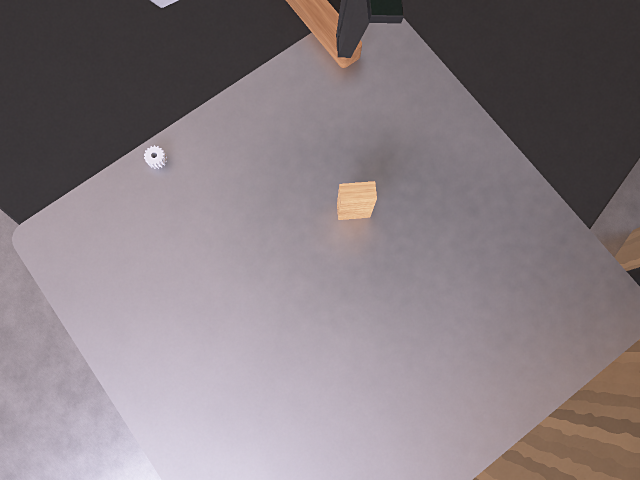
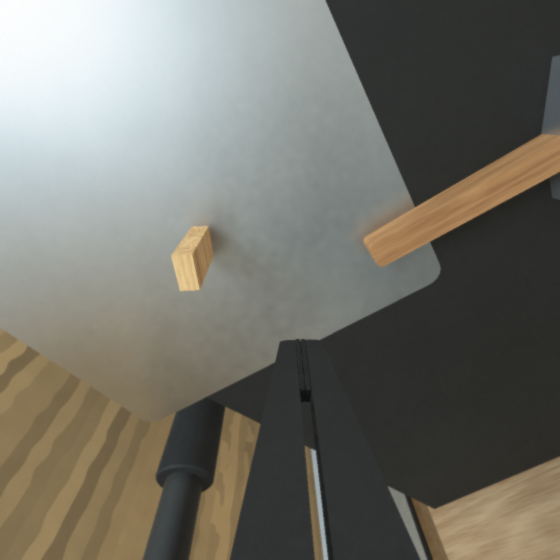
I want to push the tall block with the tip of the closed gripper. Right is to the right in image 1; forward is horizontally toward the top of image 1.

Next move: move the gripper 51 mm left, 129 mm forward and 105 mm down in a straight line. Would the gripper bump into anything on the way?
No.
